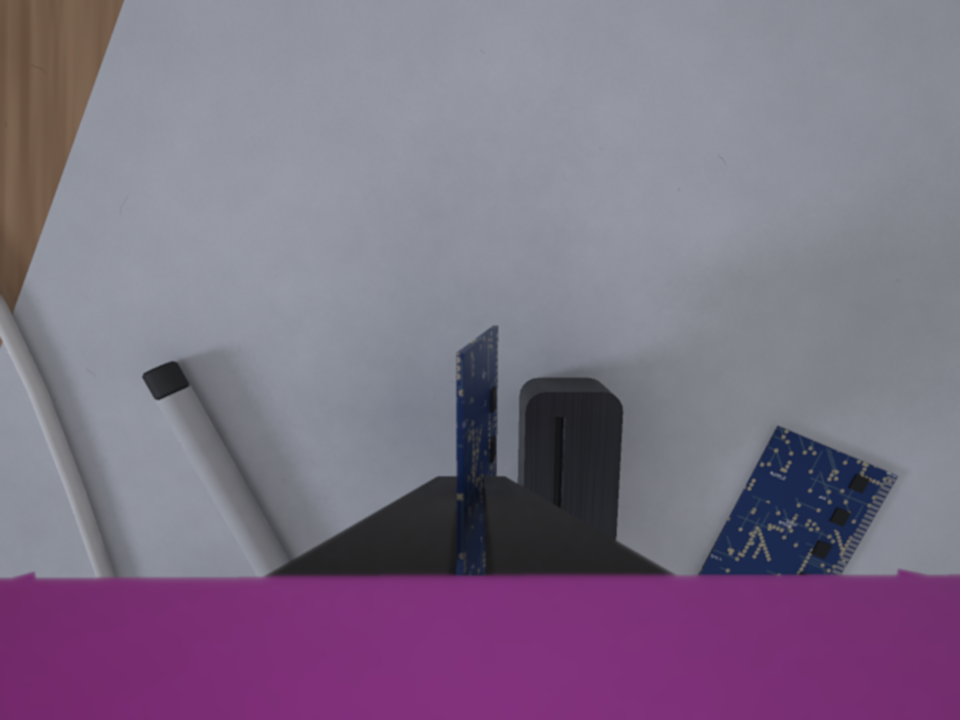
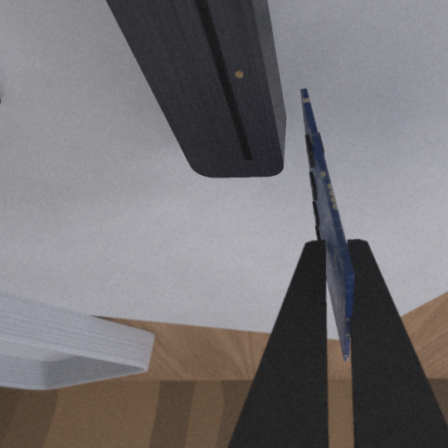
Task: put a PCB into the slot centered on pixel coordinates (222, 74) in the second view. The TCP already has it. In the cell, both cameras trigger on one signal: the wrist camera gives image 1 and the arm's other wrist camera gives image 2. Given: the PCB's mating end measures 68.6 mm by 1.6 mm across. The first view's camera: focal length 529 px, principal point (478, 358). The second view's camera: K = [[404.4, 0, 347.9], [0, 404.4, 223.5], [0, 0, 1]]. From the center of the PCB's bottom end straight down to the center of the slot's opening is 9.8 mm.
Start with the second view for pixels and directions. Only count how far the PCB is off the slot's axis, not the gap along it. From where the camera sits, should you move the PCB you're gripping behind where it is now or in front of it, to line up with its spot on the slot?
In front
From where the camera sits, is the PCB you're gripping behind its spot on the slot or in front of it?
Behind
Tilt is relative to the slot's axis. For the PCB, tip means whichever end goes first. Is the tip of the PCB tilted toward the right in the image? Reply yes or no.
no
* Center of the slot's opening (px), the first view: (557, 520)
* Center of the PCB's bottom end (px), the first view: (494, 440)
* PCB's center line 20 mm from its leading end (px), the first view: (483, 464)
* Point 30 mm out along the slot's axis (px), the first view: (574, 573)
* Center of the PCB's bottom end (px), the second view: (312, 176)
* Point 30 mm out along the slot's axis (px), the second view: (205, 166)
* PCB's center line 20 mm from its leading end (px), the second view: (325, 231)
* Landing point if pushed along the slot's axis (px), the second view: (312, 152)
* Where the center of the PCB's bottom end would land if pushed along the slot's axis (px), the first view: (493, 430)
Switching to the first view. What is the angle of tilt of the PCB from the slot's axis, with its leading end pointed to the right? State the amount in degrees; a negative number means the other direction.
10
